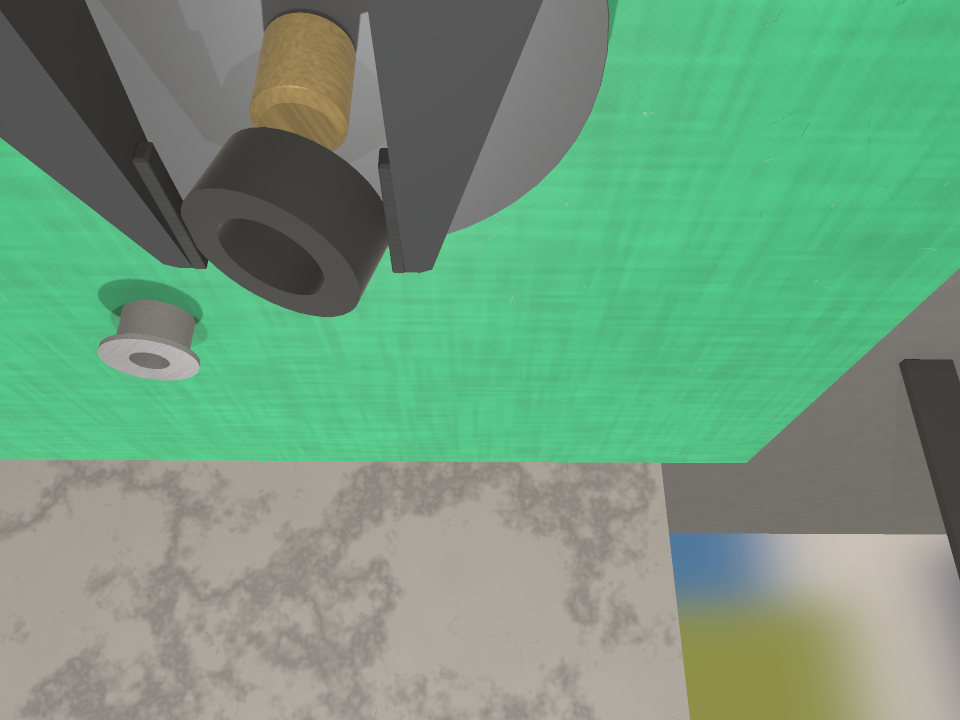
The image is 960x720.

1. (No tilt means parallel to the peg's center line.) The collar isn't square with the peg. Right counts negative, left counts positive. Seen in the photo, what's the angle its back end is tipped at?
19°

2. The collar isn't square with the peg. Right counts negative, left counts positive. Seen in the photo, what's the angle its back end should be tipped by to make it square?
-19°

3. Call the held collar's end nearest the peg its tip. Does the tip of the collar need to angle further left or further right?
Further left

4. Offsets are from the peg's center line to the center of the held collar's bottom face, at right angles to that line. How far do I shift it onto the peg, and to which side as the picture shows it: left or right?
3.4 mm to the left

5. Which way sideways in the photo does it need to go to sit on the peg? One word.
left

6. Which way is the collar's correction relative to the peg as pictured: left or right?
Left

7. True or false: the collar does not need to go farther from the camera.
True

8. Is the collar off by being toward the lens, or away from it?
Away from the lens, 1.6 mm.
